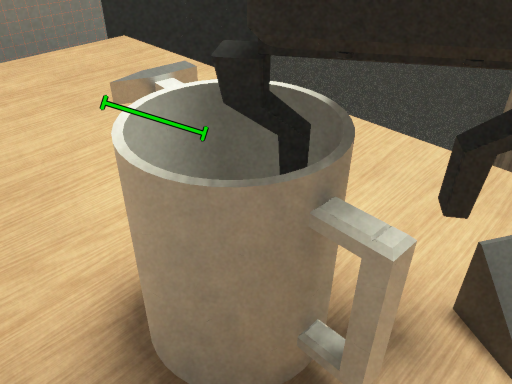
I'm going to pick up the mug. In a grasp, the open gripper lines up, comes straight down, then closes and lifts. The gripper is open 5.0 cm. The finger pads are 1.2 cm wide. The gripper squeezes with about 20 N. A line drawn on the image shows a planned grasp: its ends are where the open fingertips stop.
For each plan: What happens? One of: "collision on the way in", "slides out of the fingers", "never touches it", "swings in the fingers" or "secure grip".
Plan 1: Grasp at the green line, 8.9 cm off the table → secure grip
